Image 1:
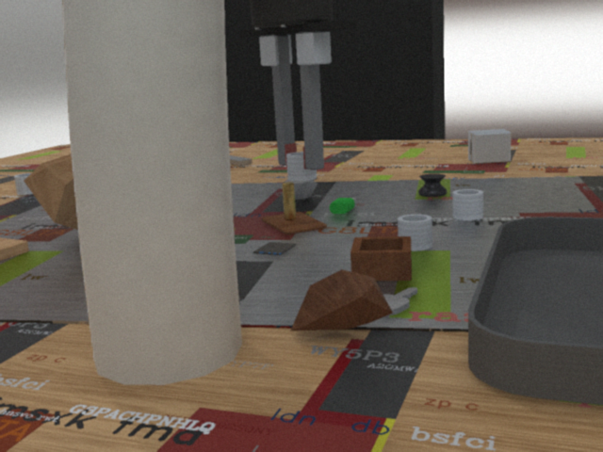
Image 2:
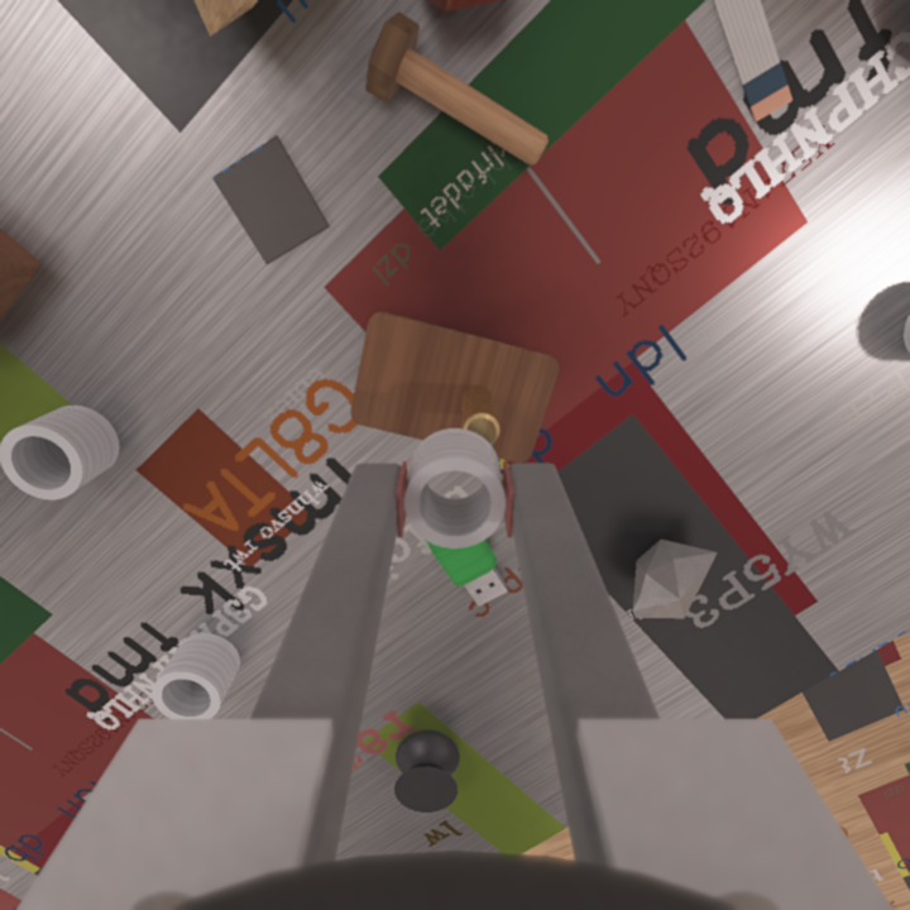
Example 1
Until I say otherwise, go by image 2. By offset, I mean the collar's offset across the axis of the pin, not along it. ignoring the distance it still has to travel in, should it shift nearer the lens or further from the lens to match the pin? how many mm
nearer the lens, 9 mm
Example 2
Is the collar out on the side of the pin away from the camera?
Yes
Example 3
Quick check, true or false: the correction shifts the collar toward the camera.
True
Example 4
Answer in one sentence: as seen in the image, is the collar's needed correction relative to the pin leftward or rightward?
Its needed correction is rightward.
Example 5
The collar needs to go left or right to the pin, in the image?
Right
